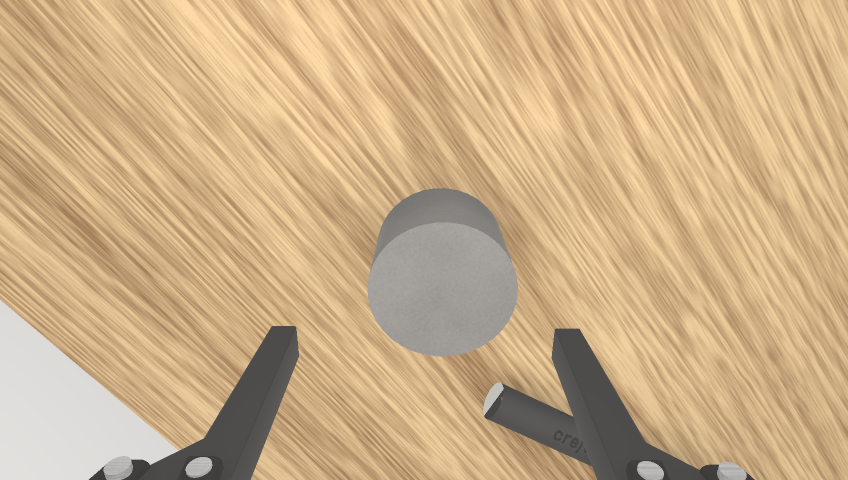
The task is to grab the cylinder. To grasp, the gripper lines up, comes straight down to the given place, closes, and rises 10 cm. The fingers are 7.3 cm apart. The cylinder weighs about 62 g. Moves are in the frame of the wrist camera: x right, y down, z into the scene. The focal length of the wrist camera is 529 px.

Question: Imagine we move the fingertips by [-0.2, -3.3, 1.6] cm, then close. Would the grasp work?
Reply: No

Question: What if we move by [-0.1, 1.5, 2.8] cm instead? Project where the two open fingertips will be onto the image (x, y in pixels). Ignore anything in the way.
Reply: [315, 371] and [530, 373]

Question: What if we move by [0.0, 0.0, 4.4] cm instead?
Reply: [326, 318] and [523, 320]

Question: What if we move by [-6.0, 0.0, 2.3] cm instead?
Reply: [131, 328] and [353, 330]

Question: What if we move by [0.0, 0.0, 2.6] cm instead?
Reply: [316, 327] and [534, 328]

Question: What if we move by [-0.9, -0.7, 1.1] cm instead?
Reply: [278, 314] and [516, 315]

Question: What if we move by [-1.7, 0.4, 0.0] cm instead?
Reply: [238, 355] and [493, 357]

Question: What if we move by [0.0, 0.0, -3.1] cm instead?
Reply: [265, 368] and [586, 370]
